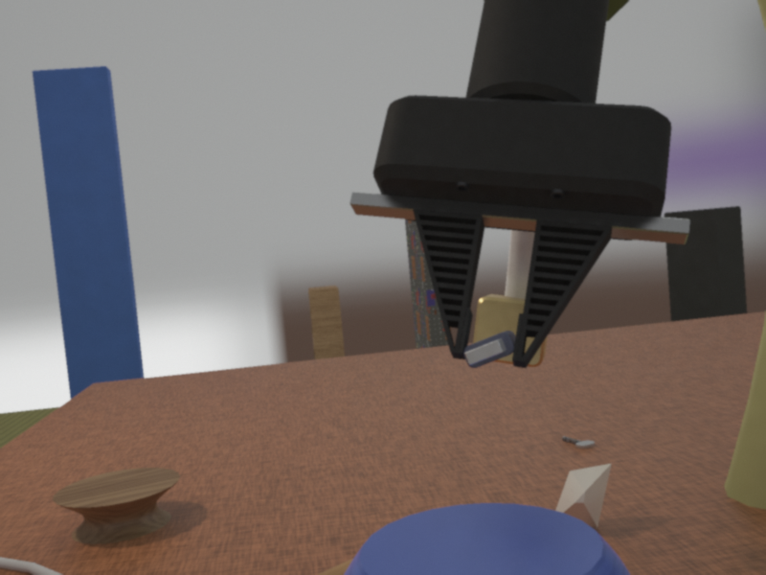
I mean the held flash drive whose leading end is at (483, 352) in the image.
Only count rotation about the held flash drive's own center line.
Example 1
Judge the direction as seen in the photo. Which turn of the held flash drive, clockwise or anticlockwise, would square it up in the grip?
clockwise
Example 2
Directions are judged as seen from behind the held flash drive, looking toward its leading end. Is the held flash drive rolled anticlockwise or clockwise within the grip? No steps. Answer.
clockwise
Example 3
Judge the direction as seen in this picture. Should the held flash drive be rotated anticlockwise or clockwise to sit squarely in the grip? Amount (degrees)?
clockwise, 29°
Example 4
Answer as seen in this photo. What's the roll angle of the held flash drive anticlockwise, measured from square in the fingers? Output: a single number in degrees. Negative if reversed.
29
